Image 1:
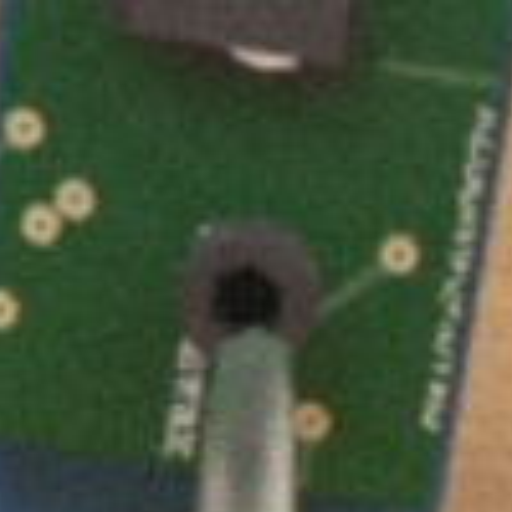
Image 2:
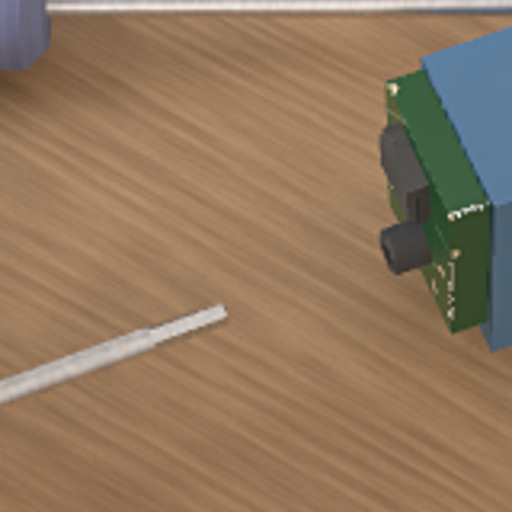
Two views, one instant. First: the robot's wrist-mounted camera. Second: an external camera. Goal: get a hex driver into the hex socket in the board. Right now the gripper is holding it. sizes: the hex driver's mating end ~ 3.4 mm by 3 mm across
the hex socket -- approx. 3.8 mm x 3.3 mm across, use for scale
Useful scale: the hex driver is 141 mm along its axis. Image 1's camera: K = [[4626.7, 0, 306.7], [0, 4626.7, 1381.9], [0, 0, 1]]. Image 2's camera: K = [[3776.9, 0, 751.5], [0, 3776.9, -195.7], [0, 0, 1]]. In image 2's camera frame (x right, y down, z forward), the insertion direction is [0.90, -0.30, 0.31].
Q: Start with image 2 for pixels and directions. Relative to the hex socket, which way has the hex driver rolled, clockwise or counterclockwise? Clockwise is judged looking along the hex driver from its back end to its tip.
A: Counterclockwise

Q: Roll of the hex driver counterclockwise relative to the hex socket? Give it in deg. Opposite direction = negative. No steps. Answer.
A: 9

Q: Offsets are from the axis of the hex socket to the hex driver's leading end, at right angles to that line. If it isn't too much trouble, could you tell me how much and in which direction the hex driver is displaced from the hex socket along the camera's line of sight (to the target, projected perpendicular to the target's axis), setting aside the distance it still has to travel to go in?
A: 1 mm toward the camera

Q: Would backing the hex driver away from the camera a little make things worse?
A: No

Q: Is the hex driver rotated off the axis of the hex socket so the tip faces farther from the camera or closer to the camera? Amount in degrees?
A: 0 degrees

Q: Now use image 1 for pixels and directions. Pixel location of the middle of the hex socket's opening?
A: [246, 303]

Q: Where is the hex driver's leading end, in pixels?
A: [254, 368]

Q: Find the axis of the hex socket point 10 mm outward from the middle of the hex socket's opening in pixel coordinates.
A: [241, 338]

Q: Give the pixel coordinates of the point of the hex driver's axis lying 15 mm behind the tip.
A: [250, 432]

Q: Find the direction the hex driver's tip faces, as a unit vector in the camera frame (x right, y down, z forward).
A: [0.00, -0.37, 0.93]

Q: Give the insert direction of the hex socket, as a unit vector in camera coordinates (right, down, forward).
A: [0.01, -0.37, 0.93]

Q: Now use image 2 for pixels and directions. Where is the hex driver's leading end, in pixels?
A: [225, 312]

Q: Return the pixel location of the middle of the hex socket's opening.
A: [386, 253]

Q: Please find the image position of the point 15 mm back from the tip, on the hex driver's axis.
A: [114, 352]

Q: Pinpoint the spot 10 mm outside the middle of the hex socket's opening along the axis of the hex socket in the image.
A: [315, 278]

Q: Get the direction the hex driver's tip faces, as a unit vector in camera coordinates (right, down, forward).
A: [0.90, -0.30, 0.31]

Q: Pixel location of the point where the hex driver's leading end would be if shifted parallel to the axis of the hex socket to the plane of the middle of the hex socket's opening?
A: [388, 253]

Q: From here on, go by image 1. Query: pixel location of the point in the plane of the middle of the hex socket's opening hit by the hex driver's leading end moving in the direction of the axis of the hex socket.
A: [263, 285]
